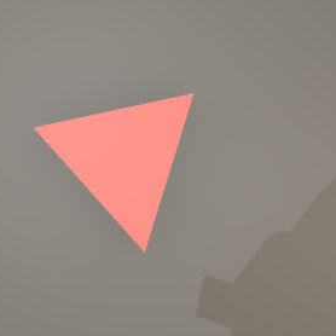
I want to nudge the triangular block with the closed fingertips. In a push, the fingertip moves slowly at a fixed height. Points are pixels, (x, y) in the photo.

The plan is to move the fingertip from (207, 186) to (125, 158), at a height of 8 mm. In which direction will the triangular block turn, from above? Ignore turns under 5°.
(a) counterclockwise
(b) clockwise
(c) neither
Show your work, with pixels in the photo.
In the photo, it goes mostly left.
The center of mass is at (123, 157).
The push's line passes through the center of mass.
Pushing left, through the center of mass, slides it with almost no turn.
Answer: c
